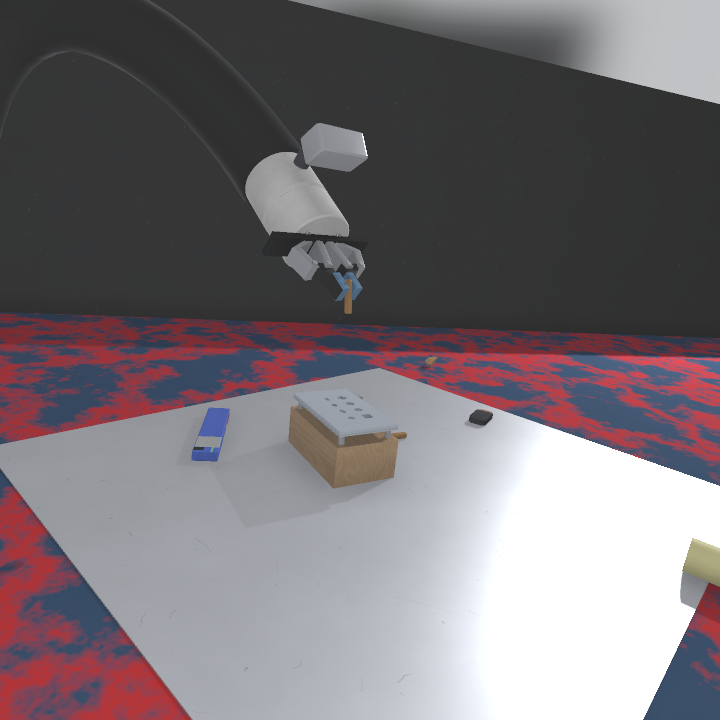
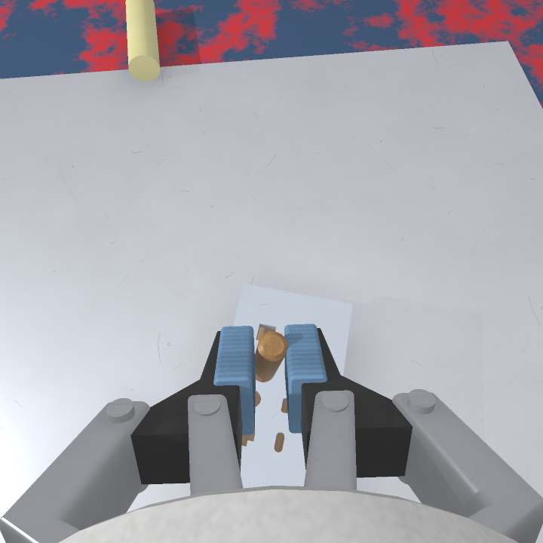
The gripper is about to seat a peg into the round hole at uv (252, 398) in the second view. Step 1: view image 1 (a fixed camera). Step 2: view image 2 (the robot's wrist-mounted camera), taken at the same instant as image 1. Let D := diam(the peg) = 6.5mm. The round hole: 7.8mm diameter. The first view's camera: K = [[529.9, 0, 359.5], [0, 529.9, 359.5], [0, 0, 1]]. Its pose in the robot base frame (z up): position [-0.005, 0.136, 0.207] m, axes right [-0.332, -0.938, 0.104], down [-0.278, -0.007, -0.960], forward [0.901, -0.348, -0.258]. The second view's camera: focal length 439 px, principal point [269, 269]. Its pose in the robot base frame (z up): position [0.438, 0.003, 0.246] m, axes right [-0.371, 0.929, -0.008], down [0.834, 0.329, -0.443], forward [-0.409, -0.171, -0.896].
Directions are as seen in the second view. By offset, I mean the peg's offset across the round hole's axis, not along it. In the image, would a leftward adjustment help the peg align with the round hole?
Yes
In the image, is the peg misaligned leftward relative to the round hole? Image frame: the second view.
No
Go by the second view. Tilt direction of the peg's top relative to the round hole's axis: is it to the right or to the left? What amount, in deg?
Right, 5.7°
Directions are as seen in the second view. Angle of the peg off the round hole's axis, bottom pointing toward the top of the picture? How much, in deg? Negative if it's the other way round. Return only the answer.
2.7
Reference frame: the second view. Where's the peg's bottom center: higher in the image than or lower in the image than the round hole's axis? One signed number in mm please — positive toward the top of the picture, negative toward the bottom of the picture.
-6.6
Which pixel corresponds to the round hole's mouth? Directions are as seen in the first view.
[350, 403]
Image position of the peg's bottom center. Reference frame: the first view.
[348, 313]
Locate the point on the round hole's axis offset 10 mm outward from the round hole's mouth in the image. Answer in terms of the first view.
[351, 392]
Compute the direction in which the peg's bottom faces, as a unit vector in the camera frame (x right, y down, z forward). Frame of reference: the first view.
[0.00, 0.96, 0.29]
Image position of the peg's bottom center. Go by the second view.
[263, 370]
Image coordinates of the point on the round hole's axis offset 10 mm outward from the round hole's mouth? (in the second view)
[251, 394]
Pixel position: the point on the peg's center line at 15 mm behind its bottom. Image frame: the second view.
[267, 358]
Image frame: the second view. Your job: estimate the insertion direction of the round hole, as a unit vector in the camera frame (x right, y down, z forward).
[0.01, 0.44, 0.90]
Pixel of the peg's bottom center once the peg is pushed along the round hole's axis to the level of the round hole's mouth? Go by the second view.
[267, 414]
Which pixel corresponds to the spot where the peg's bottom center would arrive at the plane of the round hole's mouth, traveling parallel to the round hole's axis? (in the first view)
[339, 402]
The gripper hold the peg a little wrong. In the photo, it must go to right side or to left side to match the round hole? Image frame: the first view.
Right side
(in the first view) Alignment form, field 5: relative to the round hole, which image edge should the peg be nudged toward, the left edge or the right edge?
Right edge
